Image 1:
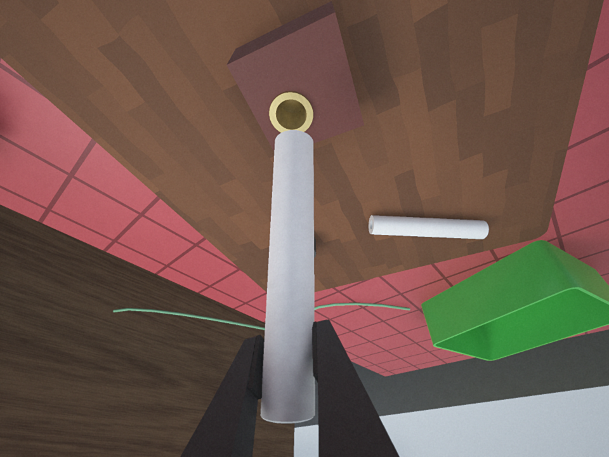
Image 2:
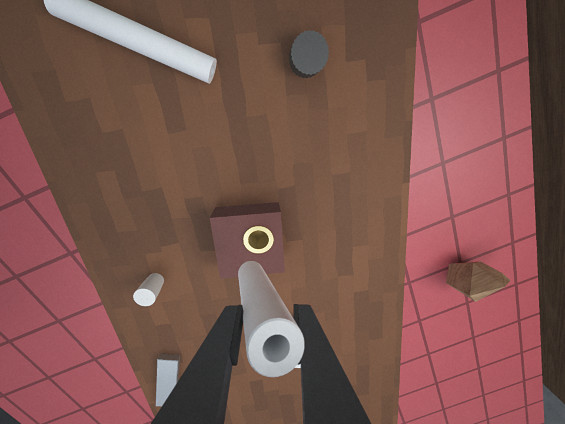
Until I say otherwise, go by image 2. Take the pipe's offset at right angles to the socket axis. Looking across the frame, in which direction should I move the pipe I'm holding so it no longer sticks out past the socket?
To the right.
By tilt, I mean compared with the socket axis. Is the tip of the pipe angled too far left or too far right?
Too far left
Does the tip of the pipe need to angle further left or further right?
Further right
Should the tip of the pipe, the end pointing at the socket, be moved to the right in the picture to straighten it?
Yes
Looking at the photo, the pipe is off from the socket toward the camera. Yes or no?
No
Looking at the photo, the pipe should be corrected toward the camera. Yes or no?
Yes
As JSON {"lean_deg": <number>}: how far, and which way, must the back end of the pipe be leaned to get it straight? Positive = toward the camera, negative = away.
{"lean_deg": -21}
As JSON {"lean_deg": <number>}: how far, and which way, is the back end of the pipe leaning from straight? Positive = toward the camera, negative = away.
{"lean_deg": 21}
